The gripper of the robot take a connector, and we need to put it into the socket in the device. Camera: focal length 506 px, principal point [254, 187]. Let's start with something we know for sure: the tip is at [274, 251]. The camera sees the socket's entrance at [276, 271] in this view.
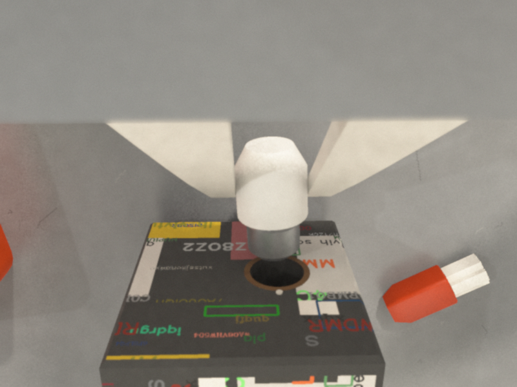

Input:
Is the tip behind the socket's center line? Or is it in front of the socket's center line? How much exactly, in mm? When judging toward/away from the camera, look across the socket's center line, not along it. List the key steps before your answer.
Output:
Tip at [274, 251], socket at [276, 271]
Gap along the axis ≈ 4.2 mm
Pushed straight in, it lands at [274, 262]
Its miss has a component of 8.9 px away from the viewer
Scale that way ≈ 1.7 px/mm
Offset = 8.9 / 1.7 = 5.2 mm
Final answer: 5.2 mm behind
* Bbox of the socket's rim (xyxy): [250, 257, 304, 287]
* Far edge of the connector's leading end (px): [274, 242]
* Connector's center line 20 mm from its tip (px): [271, 195]
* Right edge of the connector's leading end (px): [292, 251]
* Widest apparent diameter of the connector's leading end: 36 px
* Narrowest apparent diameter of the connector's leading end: 19 px
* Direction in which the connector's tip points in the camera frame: [0.05, 0.91, 0.42]
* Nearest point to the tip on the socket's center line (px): [277, 260]
